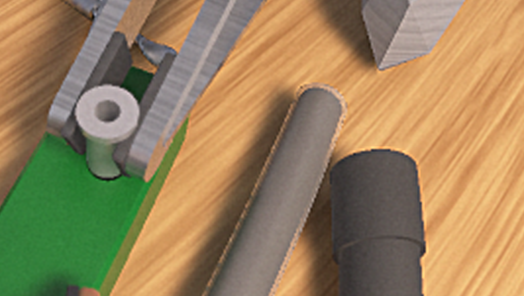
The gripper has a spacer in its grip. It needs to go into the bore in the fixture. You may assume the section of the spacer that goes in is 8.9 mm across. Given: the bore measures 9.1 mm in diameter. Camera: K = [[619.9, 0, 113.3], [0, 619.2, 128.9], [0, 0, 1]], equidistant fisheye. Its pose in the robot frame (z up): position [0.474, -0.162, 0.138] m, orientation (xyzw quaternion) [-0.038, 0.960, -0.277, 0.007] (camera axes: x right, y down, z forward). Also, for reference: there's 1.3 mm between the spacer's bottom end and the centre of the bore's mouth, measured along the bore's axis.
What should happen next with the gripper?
It's lined up and straight, so guide it straight in.
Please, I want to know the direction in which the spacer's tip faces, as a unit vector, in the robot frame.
[0.00, -0.01, -1.00]
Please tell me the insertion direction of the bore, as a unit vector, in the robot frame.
[0.00, 0.00, -1.00]
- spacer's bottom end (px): (107, 159)
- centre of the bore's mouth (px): (107, 162)
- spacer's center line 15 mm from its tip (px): (107, 121)
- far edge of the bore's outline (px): (107, 144)
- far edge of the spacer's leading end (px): (107, 141)
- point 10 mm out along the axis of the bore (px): (107, 138)
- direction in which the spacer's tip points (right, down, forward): [-0.01, 0.53, 0.85]
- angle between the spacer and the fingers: 73 degrees
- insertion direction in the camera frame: [-0.01, 0.53, 0.85]
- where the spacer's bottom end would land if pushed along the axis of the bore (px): (107, 162)
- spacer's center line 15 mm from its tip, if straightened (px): (107, 121)
